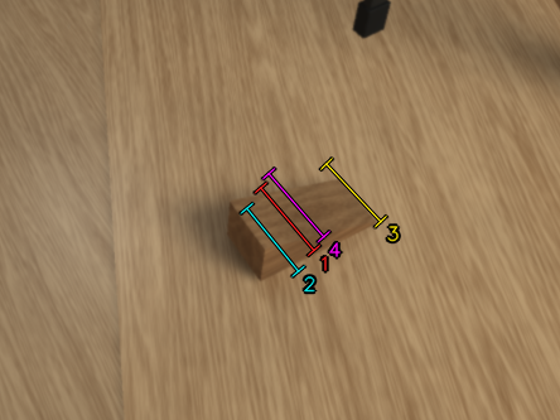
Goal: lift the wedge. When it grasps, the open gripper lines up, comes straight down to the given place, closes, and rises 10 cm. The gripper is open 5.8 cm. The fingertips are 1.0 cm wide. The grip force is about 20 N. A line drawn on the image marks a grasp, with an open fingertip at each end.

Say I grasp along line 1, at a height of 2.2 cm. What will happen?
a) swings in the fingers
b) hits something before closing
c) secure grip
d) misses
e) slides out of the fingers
c
